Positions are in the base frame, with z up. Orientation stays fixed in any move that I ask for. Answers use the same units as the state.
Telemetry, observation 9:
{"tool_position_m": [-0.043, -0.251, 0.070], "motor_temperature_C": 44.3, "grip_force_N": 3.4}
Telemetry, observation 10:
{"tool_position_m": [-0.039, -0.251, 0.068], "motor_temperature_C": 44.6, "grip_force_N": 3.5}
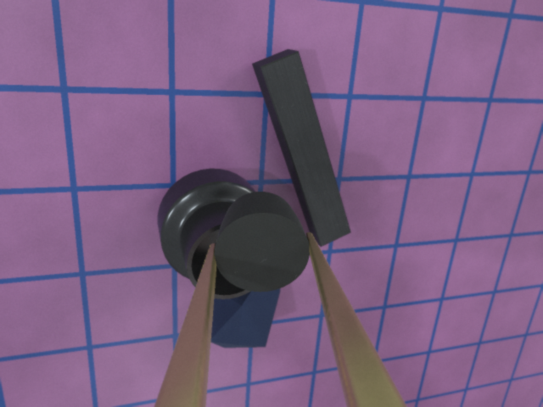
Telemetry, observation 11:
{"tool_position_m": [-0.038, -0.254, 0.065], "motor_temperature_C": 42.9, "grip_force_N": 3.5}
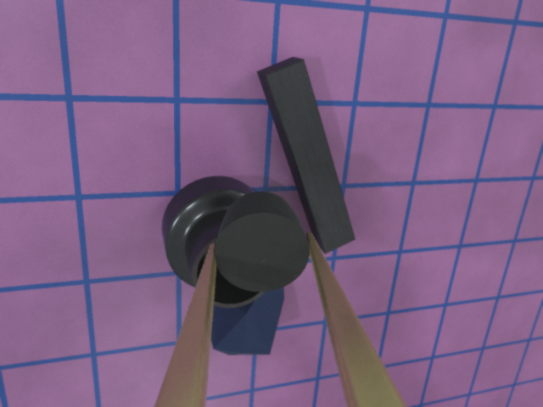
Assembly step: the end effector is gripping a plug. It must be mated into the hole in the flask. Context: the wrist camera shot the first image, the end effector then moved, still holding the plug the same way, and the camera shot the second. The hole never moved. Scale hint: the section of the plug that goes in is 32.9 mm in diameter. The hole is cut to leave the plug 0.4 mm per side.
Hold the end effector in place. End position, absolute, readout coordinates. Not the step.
[-0.038, -0.254, 0.065]
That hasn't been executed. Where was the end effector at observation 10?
[-0.039, -0.251, 0.068]
